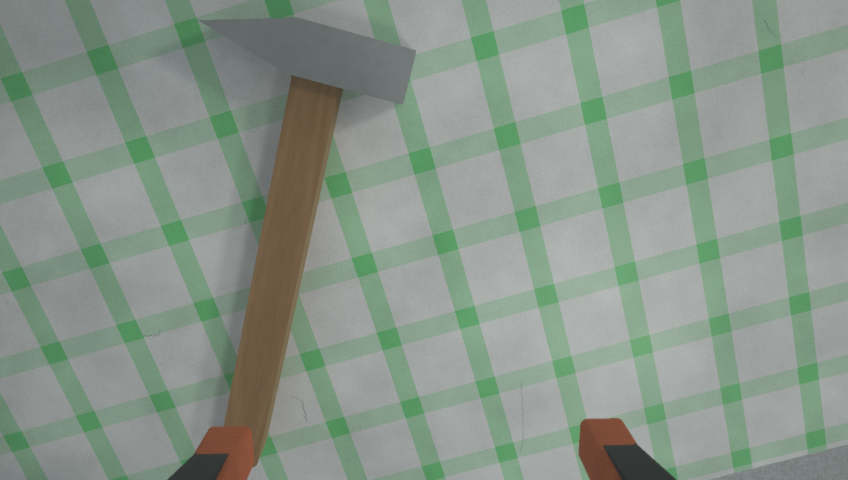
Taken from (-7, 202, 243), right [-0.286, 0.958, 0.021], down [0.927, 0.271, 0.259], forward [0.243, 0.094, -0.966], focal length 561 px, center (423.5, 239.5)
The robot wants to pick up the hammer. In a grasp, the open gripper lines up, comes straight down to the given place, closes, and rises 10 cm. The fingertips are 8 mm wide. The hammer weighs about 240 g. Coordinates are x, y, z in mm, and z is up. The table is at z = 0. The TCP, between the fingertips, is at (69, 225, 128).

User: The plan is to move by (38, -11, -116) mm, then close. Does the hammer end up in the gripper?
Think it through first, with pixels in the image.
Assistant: Open fingertips: (281, 351) and (451, 348)
Their height above the table: 12 mm
Way in: a finger hits the hammer at (258, 345).
Answer: No

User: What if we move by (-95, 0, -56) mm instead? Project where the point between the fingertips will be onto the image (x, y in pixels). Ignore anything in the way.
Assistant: (507, 49)

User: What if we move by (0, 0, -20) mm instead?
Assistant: (415, 396)

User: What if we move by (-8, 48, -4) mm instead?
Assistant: (614, 450)

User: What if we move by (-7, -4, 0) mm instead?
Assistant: (409, 411)

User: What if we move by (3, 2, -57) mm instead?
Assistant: (419, 345)
